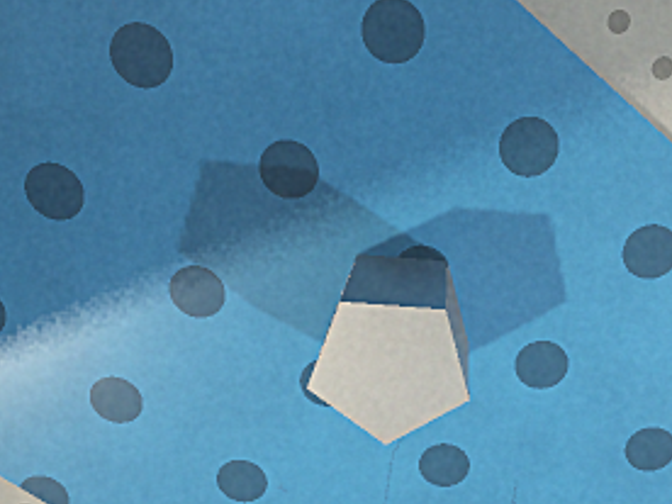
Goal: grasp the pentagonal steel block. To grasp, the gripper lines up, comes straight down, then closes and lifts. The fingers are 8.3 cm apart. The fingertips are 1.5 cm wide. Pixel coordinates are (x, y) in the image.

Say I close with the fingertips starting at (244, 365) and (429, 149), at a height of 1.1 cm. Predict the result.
A finger catches its edge, and pushes it aside.
